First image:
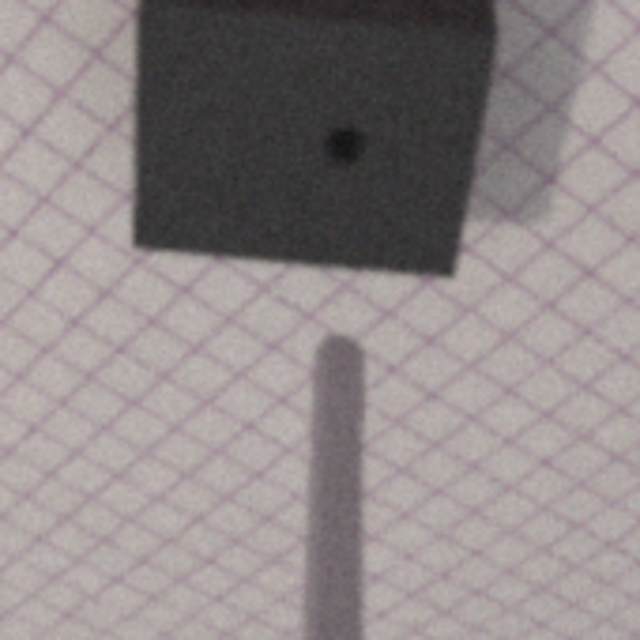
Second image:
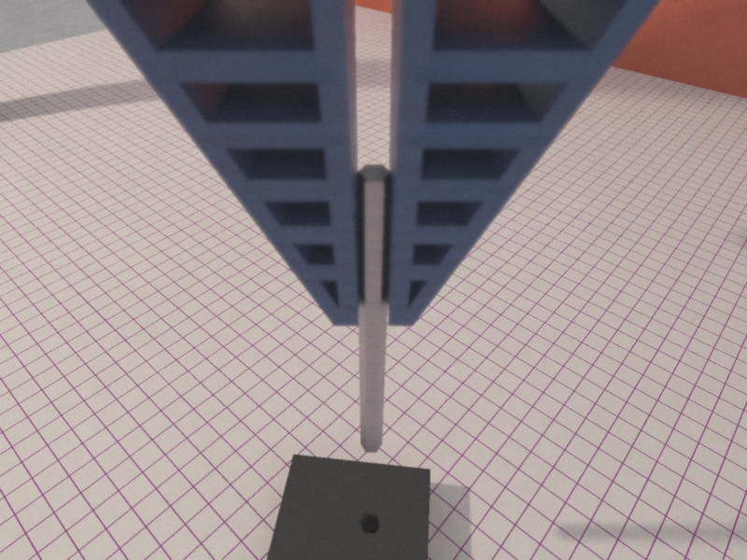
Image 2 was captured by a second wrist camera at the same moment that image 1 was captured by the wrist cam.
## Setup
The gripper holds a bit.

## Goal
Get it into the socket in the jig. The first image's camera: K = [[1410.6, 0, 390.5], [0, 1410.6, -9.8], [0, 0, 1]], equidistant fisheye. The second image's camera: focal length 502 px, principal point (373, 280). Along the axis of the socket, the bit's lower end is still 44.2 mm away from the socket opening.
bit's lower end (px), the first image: (339, 348)
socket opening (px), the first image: (347, 147)
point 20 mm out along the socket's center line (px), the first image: (343, 235)
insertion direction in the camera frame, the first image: [0.00, -0.49, 0.87]
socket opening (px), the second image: (370, 522)
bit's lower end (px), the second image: (371, 444)
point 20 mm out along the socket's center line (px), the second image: (370, 494)
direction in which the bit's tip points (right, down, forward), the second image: [-0.01, 0.74, 0.68]
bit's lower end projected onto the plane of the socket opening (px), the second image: (371, 514)
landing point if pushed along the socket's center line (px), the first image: (347, 133)
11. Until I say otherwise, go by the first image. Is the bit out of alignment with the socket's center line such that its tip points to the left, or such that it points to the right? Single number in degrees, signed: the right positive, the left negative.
0
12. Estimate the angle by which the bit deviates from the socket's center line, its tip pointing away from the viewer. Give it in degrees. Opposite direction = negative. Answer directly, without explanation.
-1
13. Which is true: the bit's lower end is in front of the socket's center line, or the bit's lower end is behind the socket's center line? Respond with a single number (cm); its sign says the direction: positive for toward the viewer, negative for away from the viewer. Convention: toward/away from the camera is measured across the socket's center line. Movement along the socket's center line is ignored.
0.25
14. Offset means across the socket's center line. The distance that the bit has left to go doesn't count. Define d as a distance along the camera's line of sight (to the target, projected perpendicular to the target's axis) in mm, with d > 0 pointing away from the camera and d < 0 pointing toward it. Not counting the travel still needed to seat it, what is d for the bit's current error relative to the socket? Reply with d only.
-2.5
